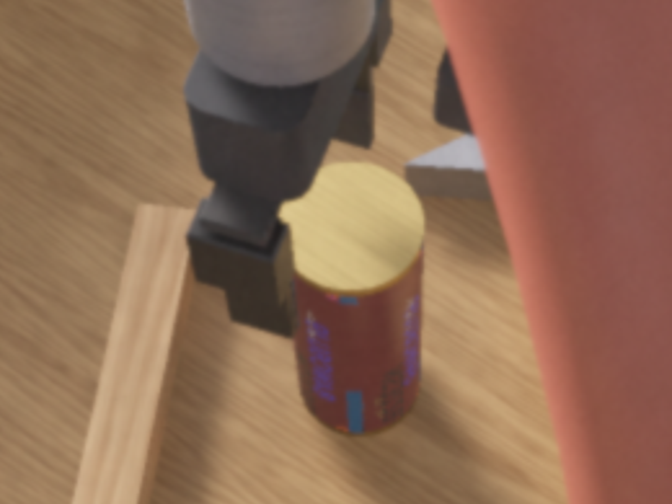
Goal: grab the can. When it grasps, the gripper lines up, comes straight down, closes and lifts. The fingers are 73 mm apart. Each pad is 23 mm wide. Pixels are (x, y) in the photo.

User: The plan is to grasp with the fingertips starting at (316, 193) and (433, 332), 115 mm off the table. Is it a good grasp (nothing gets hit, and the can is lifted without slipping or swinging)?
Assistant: Yes.
